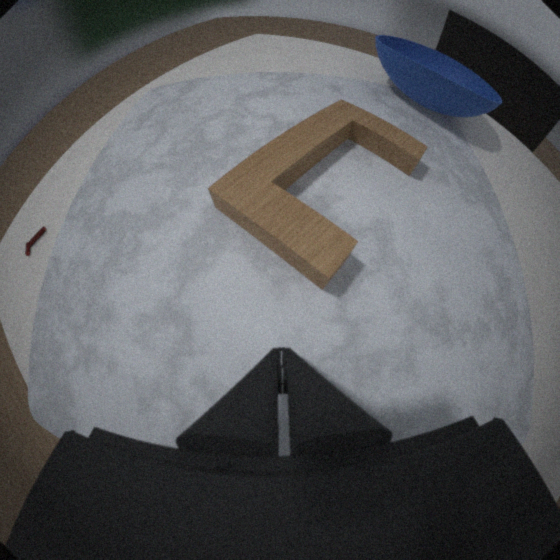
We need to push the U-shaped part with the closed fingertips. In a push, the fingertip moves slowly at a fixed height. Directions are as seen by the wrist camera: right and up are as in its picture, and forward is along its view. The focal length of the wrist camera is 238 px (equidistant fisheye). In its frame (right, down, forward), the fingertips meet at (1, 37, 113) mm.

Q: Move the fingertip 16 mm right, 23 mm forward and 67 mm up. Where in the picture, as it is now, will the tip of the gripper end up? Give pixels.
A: (308, 227)

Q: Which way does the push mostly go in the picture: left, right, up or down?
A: up

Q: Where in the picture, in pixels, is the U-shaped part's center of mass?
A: (324, 158)

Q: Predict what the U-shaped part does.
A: It slides along with almost no turn.
